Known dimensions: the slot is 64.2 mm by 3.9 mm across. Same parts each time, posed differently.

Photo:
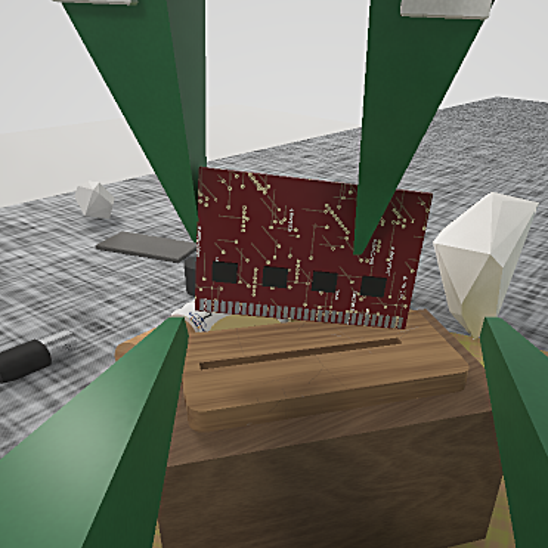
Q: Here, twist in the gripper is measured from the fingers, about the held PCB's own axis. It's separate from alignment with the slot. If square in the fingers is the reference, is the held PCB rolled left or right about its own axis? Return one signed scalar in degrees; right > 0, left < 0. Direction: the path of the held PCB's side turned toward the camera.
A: 9

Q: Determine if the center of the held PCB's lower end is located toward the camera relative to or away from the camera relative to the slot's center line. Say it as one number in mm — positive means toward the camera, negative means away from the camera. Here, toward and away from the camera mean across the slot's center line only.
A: 2.4

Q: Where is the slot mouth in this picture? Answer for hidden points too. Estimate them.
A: (304, 352)

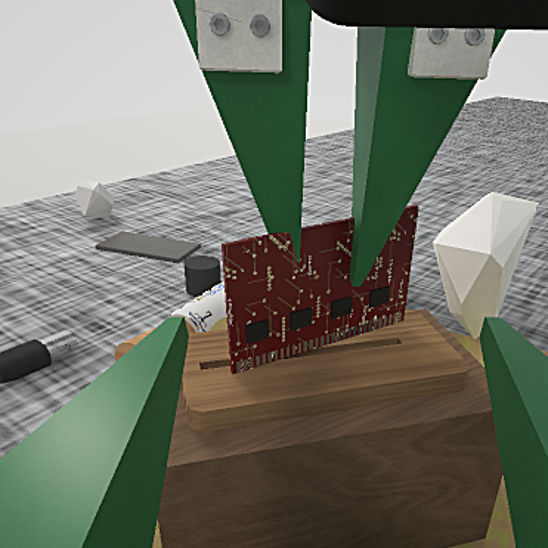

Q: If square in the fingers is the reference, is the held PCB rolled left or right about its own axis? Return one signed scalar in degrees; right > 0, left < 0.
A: 24

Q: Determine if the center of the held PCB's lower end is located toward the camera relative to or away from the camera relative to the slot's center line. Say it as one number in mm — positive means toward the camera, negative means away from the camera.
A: -3.1

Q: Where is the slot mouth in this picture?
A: (304, 352)

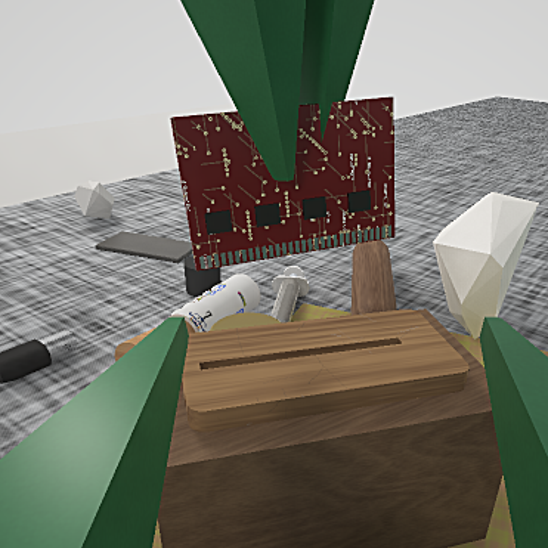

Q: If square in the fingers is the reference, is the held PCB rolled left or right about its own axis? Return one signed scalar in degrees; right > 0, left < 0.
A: -32

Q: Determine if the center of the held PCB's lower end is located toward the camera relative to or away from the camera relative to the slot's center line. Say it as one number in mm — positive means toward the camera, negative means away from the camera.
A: -9.3

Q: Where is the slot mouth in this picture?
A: (304, 352)

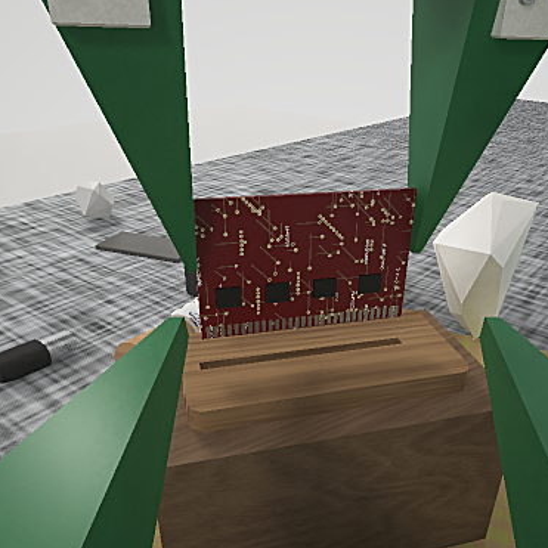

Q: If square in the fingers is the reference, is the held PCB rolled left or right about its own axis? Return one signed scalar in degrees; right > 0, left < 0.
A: 0

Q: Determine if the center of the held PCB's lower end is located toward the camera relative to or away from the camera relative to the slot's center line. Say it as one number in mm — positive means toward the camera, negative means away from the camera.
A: 0.0

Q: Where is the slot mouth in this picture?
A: (304, 352)

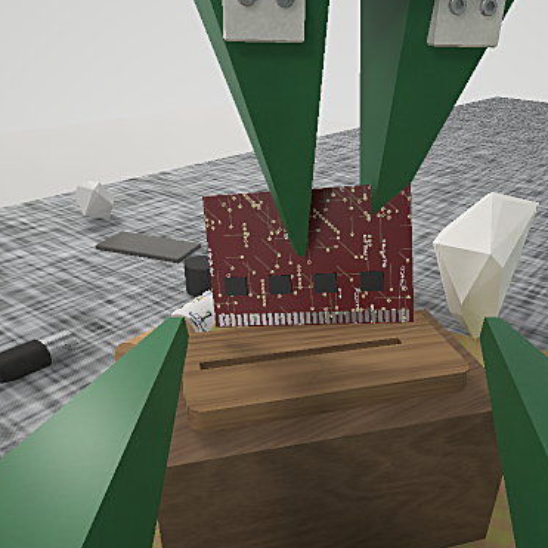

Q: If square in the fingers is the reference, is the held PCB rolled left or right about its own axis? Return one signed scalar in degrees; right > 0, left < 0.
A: -26

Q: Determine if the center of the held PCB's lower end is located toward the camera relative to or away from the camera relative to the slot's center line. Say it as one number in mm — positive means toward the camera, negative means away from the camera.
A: -4.2

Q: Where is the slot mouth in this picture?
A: (304, 352)

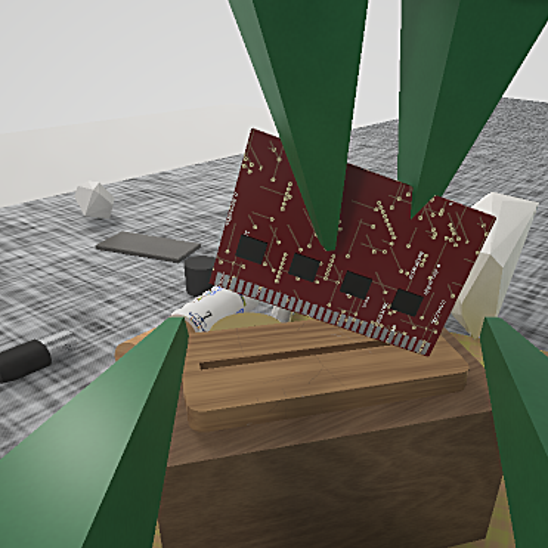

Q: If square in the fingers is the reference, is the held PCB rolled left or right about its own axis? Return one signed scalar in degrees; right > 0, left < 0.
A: -21

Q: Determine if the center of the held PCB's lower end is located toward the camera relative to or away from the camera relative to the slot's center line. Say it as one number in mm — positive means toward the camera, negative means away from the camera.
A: 15.7

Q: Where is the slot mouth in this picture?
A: (304, 352)

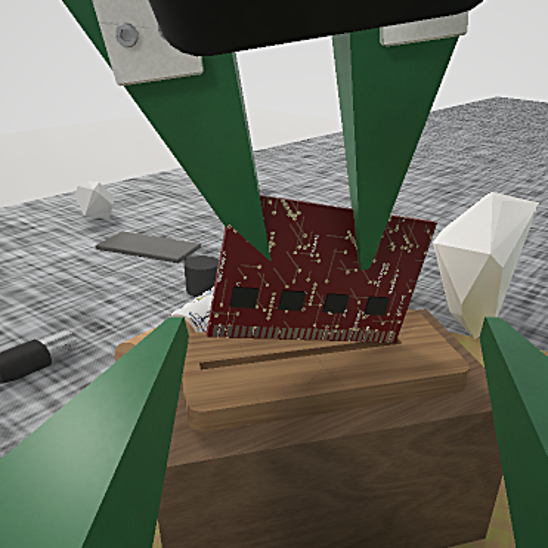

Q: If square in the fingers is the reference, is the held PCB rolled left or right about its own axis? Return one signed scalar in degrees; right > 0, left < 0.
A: 17

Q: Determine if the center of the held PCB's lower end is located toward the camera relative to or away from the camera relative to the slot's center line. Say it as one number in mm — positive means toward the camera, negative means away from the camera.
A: 3.3

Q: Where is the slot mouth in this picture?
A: (304, 352)

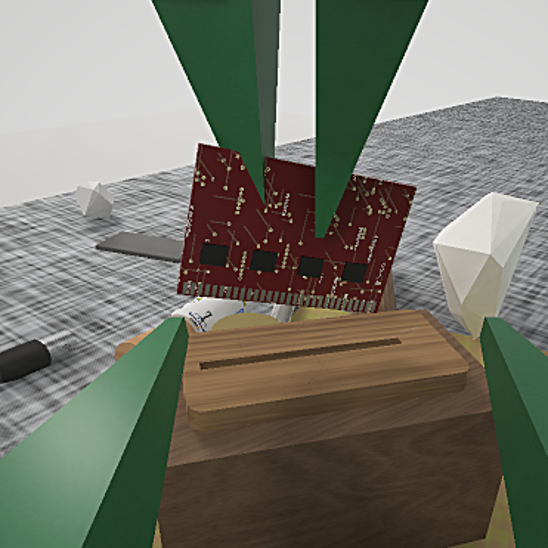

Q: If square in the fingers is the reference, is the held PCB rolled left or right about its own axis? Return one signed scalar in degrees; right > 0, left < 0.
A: 28

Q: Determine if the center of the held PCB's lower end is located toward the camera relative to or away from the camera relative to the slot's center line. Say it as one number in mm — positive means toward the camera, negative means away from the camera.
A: -0.7

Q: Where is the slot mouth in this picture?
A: (304, 352)
